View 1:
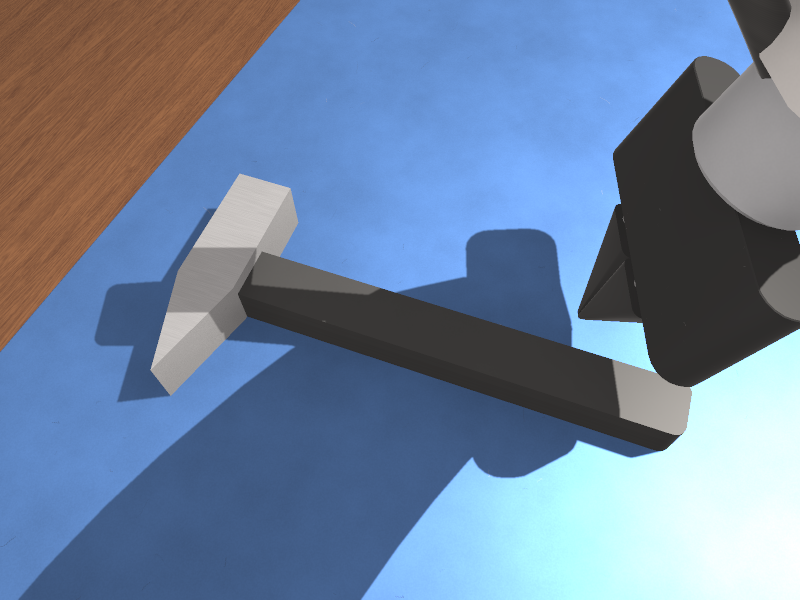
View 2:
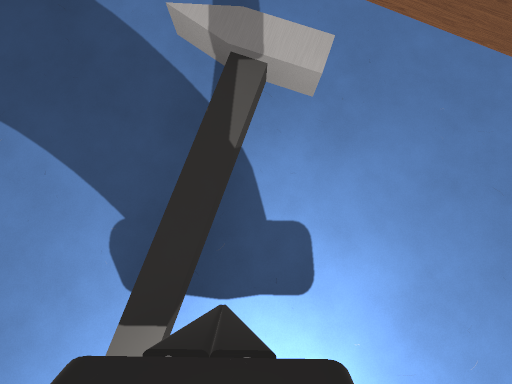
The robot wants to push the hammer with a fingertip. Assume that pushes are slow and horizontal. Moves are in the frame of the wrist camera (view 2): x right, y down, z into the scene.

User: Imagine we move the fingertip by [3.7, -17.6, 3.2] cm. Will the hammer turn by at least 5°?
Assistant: Yes

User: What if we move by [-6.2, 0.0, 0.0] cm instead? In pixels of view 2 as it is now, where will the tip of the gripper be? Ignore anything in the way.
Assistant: [127, 307]
